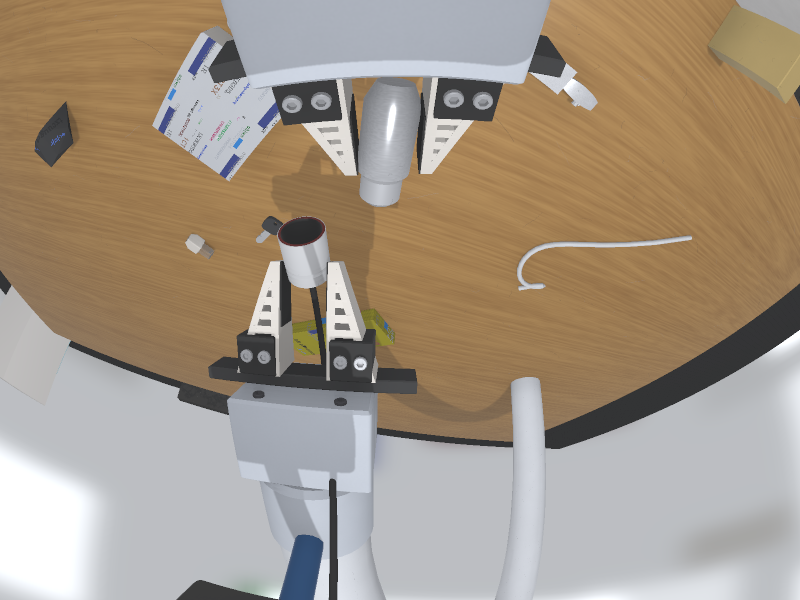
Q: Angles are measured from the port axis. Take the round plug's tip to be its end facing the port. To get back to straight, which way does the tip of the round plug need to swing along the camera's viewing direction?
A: Toward the camera
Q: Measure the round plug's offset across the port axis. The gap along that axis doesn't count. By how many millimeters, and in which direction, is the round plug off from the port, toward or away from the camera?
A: 8.6 mm away from the camera
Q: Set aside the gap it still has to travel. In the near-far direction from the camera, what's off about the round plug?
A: It's too far from the camera.
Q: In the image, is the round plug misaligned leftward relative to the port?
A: No
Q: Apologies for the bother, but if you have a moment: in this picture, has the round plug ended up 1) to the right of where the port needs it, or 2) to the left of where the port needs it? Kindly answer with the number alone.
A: 1
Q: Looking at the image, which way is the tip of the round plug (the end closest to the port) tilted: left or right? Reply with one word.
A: left
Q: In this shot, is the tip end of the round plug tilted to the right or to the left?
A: It's tilted to the left.
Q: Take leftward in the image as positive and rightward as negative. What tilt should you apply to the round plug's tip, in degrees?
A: -6.2°
